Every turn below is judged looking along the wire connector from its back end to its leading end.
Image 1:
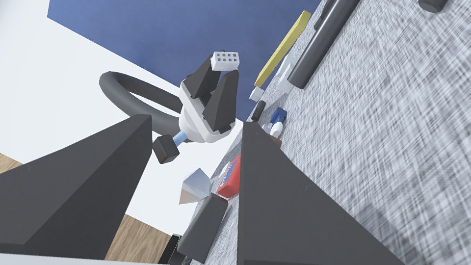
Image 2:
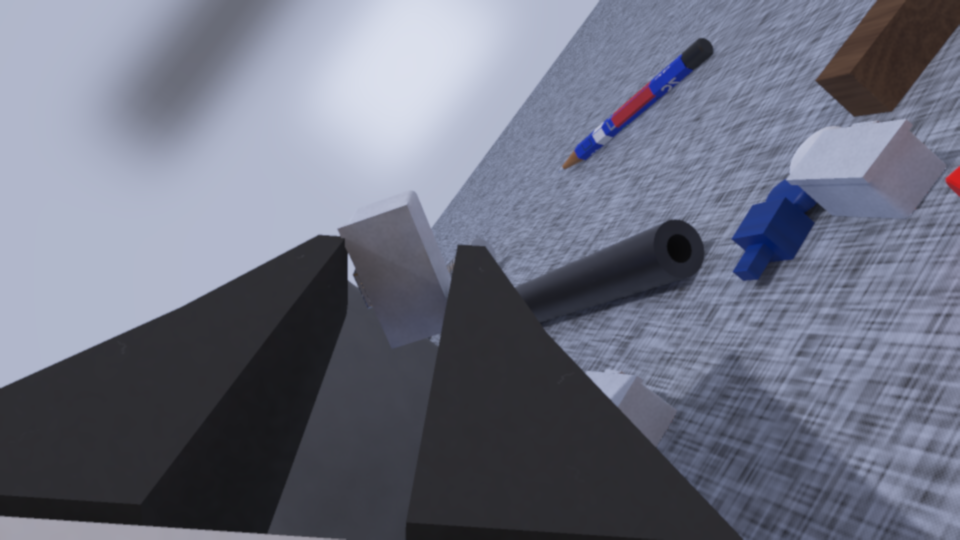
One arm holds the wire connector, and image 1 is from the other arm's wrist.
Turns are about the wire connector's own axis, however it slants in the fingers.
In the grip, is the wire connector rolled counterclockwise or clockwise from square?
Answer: counterclockwise
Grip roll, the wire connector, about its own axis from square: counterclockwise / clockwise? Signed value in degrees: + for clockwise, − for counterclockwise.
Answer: -24
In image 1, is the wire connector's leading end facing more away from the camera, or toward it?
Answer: toward
